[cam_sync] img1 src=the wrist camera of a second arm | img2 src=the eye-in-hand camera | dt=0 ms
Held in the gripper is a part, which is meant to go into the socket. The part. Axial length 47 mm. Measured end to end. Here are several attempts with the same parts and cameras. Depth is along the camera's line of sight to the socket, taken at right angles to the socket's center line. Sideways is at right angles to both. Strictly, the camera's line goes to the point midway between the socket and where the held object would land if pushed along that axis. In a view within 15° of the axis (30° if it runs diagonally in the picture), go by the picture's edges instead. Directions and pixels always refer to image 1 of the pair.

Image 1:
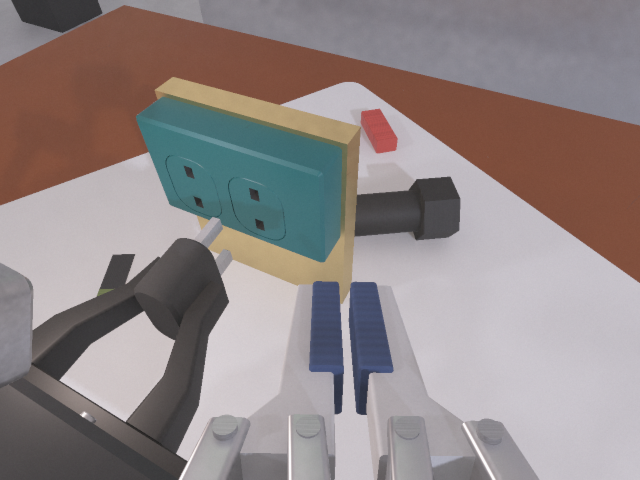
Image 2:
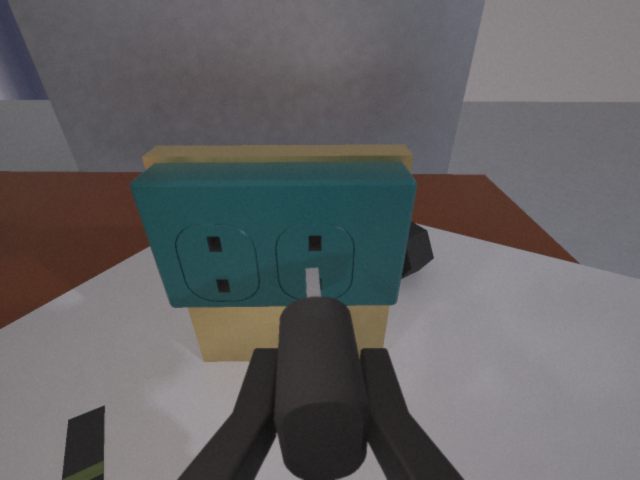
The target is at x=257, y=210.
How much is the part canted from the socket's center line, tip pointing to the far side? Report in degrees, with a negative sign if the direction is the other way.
+2
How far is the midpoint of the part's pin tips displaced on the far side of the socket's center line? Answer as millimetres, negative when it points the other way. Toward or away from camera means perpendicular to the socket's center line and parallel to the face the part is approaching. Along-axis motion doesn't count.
-4.8
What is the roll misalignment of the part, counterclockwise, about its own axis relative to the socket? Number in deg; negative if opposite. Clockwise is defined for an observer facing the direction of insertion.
+2

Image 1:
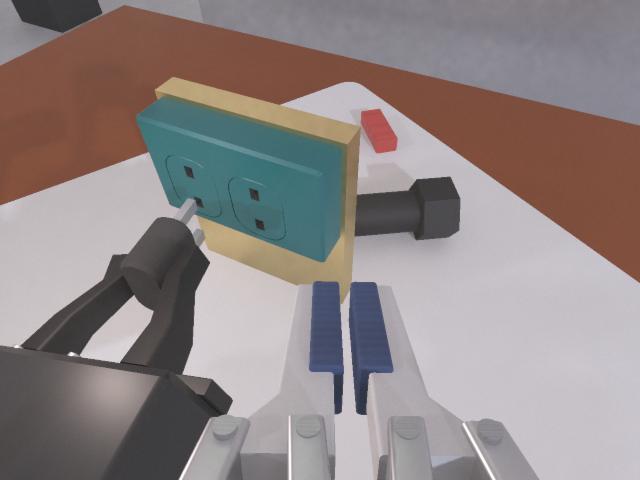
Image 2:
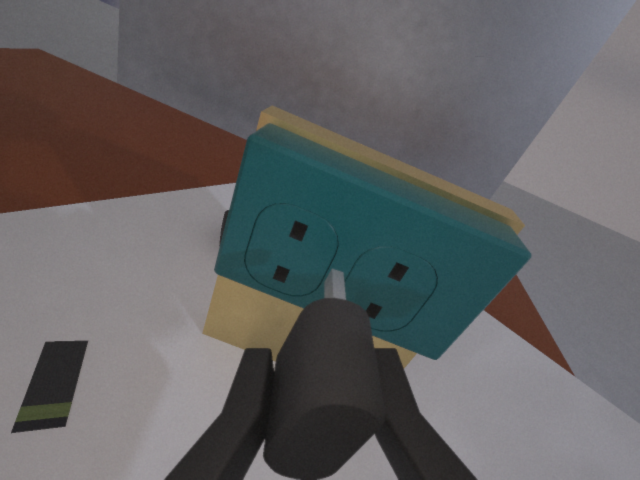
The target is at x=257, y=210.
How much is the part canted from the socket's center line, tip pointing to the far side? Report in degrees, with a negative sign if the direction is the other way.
+6
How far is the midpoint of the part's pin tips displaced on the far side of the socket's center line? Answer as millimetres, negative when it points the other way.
+14.6
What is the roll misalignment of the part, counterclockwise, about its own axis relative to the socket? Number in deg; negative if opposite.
-2

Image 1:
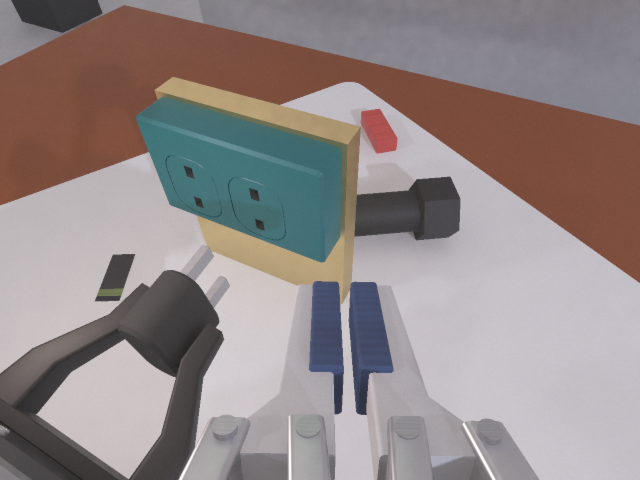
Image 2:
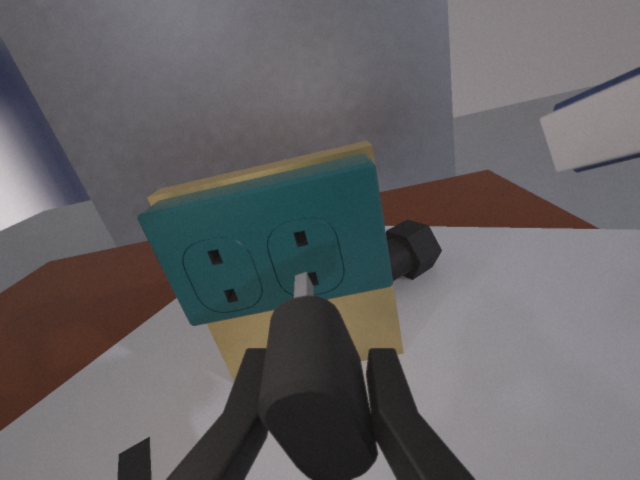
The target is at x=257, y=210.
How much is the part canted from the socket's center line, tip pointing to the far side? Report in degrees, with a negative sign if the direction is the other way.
-2
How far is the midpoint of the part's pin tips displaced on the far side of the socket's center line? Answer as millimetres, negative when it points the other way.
-5.8
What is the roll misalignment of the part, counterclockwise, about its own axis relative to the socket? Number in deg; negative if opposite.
+8

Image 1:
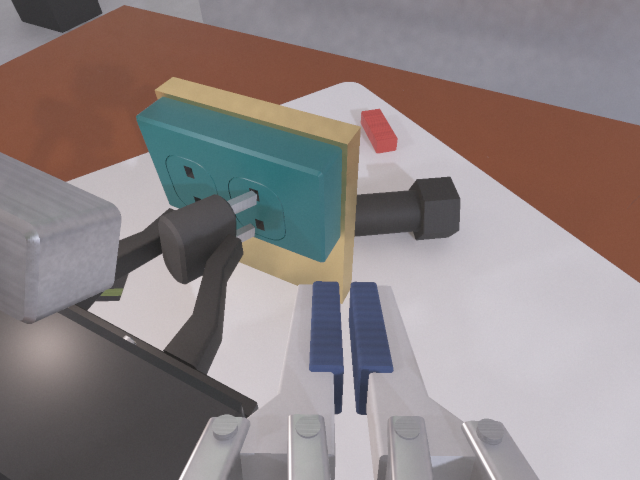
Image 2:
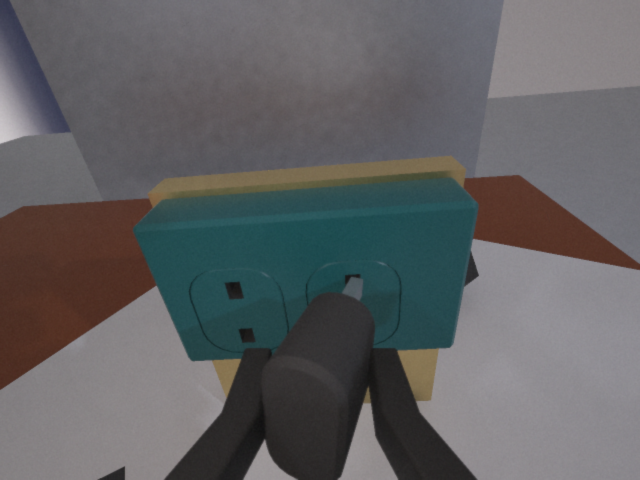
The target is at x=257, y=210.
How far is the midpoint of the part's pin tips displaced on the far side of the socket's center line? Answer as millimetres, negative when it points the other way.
-0.3
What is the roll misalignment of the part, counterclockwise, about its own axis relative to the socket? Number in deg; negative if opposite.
-5
